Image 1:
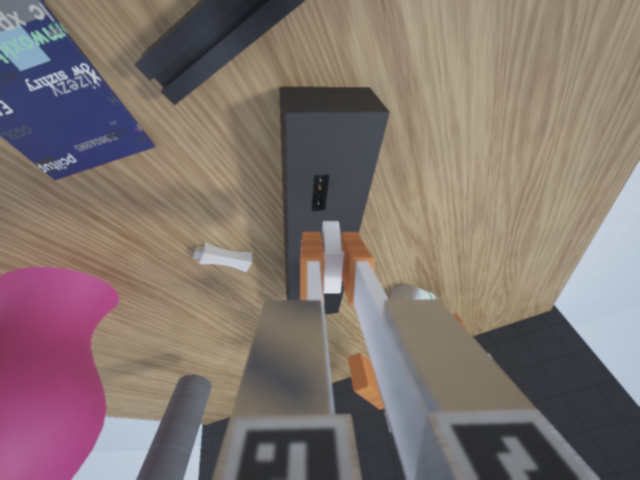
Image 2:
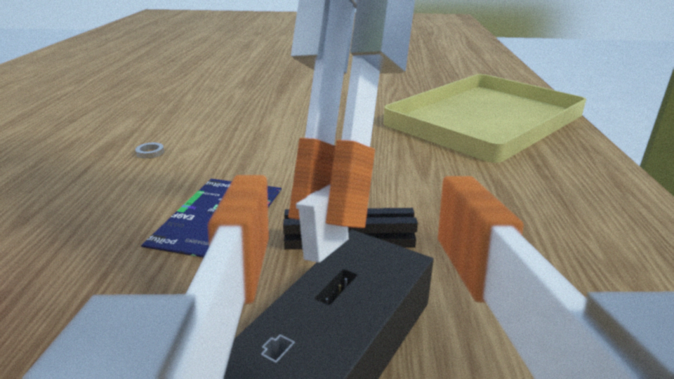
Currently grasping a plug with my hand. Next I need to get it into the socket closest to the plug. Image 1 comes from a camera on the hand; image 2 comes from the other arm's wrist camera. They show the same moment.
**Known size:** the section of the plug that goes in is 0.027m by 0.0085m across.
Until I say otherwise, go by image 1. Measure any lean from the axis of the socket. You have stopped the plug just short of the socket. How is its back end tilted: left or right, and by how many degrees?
Left, 7°

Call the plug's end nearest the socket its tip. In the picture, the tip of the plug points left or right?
right

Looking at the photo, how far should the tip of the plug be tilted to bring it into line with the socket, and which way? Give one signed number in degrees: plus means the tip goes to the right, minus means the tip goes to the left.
-7°

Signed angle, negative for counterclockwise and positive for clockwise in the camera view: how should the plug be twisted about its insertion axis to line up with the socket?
3°

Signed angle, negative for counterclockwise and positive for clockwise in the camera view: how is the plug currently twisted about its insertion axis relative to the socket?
-3°

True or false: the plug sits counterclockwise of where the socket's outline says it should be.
True.

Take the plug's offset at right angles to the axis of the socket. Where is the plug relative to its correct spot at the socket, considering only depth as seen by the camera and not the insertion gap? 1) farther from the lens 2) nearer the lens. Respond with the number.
1

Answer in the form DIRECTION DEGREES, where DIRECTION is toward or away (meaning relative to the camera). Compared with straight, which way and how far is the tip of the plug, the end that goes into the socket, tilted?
away 10

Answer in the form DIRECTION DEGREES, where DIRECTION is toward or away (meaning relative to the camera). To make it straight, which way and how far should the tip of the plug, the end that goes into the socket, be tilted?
toward 10
